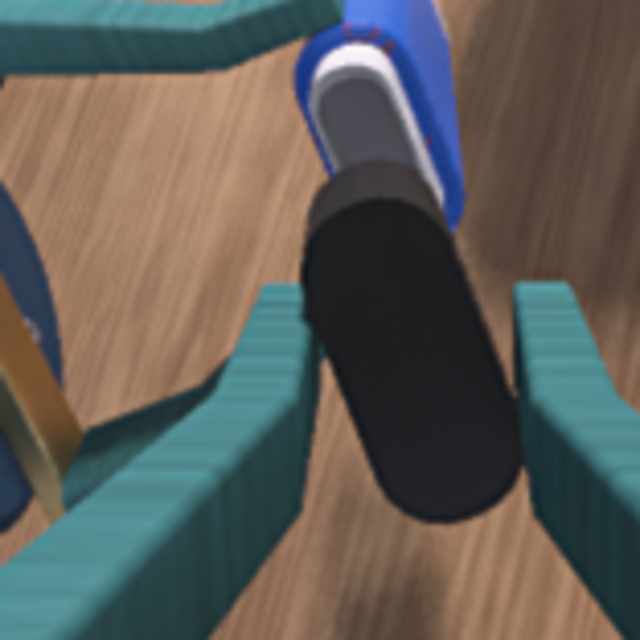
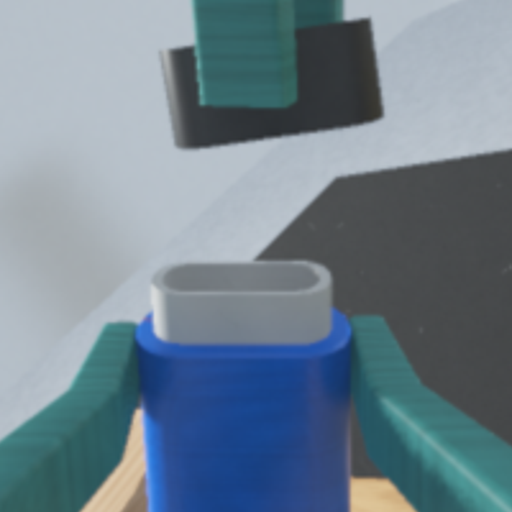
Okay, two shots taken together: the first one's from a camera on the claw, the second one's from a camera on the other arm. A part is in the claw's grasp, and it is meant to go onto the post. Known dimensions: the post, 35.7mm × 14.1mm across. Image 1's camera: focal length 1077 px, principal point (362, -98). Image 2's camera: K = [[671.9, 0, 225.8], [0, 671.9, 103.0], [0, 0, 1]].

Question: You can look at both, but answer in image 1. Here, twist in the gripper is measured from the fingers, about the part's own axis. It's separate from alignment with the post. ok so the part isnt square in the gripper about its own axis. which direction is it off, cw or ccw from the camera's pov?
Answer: ccw

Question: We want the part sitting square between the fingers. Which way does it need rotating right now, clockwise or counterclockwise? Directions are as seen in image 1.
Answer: It needs rotating clockwise, by 20°.

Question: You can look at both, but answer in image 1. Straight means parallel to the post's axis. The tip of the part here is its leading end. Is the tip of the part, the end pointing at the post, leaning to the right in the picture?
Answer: No

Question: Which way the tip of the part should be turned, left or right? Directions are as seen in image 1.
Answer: It should be turned to the right.

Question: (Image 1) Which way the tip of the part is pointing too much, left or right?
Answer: It points too much to the left.

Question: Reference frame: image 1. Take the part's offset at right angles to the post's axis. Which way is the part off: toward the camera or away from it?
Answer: Away from the camera, 6.8 mm.

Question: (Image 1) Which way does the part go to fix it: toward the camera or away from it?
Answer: Toward the camera, 6.8 mm.

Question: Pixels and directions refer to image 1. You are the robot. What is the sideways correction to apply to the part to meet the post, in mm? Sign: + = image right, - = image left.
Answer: -5.1 mm

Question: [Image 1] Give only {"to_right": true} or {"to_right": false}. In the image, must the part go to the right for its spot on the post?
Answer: {"to_right": false}

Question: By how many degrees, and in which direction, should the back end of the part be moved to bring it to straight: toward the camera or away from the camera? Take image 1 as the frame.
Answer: 9°, away from the camera

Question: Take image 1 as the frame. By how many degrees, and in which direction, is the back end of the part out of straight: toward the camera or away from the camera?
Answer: 9°, toward the camera

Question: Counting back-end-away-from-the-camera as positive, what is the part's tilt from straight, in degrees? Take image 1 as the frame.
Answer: -9 degrees
